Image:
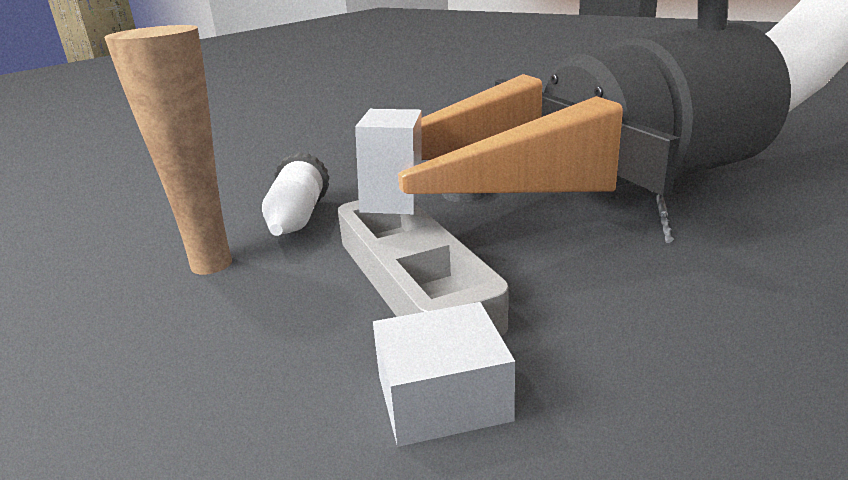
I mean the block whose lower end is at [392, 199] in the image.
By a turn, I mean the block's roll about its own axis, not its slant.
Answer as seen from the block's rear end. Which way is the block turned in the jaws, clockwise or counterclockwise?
clockwise
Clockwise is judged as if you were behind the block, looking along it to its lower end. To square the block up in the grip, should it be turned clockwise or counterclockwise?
counterclockwise
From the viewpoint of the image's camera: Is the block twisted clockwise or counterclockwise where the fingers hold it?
clockwise
